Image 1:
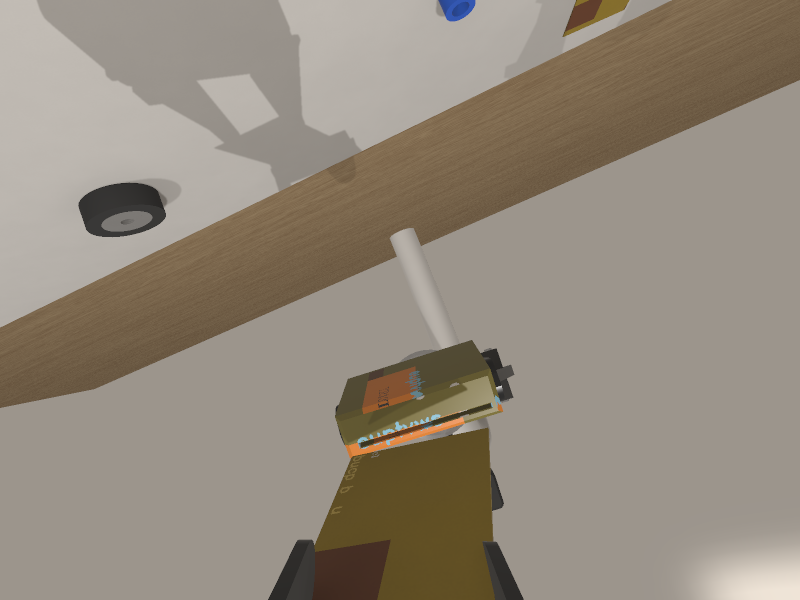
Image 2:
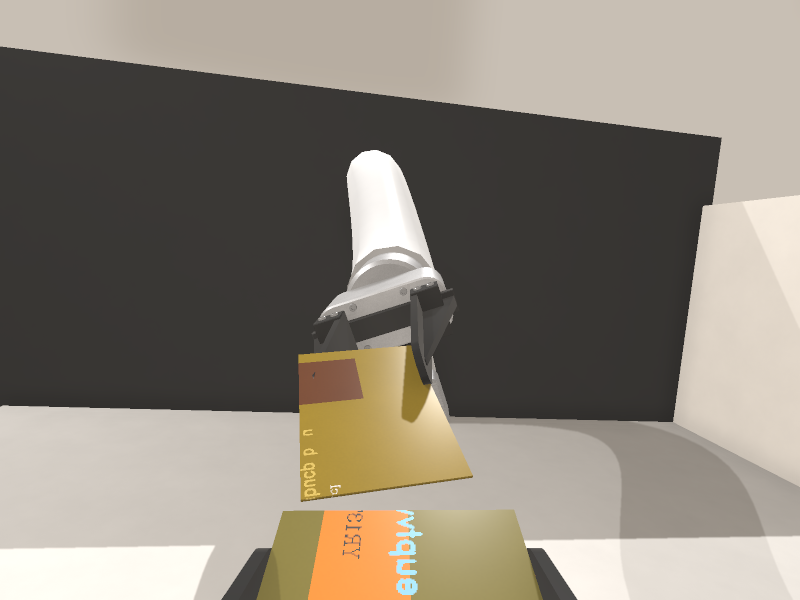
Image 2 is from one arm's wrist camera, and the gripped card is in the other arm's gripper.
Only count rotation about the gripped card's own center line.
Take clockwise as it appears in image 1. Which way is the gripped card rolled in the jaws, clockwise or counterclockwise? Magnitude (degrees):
19.7° counterclockwise
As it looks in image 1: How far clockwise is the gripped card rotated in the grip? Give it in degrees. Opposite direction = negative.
-19.7
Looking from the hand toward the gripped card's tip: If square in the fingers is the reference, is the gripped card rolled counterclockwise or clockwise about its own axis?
Counterclockwise
